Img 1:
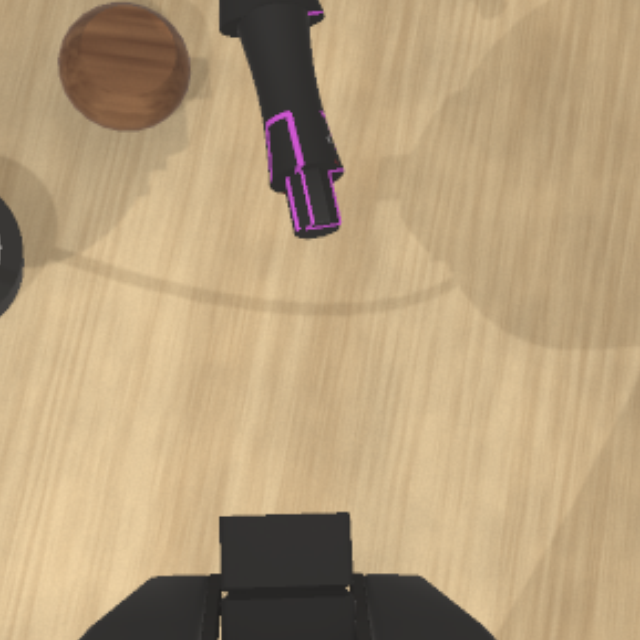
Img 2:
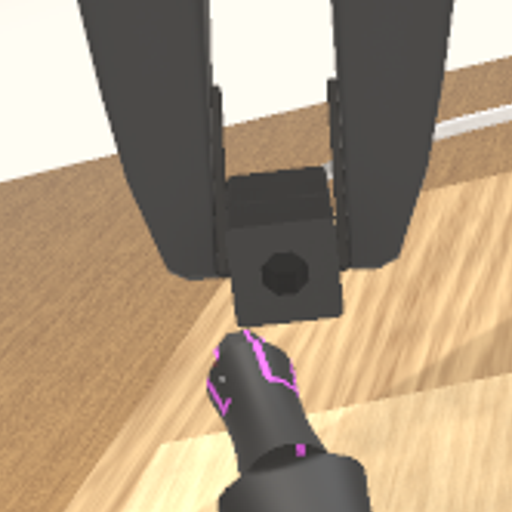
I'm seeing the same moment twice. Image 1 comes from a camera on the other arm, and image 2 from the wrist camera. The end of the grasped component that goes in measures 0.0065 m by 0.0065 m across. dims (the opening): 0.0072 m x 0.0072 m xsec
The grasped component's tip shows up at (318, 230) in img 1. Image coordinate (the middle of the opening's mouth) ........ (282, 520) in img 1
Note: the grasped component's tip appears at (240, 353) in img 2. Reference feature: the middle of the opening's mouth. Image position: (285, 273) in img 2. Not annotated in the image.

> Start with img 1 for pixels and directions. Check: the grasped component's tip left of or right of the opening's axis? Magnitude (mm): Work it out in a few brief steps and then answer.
Leading end at (318, 230), opening at (282, 520)
Gap along the axis ≈ 39.2 mm
Pushed straight in, it lands at (332, 513)
Its miss has a component of 50.1 px right
Scale that way ≈ 7.55 px/mm
Offset = 50.1 / 7.55 = 6.6 mm
Final answer: 6.6 mm right
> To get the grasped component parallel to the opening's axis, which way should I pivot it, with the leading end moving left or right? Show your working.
Leading end at (318, 230)
30 mm back along its center line: (276, 43)
If it were straight, that would be at (308, 43)
The difference has a component of 32.0 px left
At about 6.74 px/mm, that's 32.0 / 6.74 = 4.7 mm
Its tail end leans asin(4.7 / 30) = 9° that way, so its leading end points right
Final answer: left
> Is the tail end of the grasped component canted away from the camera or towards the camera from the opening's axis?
towards
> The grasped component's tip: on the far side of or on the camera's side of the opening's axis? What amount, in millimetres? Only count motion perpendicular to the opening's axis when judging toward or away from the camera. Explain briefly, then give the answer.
Img 1: leading end at (318, 230), opening at (282, 520)
Img 2: leading end at (240, 353), opening at (285, 273)
Let g be the gap along the axis, d the offset away from img 1's camera, and s the offset to the right in img 1
s ≈ 6.6 mm
In img 1 it looks 39.7 mm out along the axis: 1.0 g - 0.09 d = 39.7
In img 2 it looks 9.5 mm out along the axis: 0.42 g + 0.91 d - 0.03 s = 9.5
Solving: g = 39.0 mm, d = -7.4 mm
Final answer: 7.4 mm to the camera's side
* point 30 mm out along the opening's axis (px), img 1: (275, 310)
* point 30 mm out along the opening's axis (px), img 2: (292, 368)
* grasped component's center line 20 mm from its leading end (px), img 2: (268, 428)
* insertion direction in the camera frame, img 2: [-0.06, -0.33, 0.94]
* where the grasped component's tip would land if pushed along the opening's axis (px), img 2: (239, 230)
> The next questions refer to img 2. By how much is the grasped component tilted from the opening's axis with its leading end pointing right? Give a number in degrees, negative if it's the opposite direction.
-9
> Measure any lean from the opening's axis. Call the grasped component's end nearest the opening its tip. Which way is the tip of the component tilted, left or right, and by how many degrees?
Left, 9 degrees
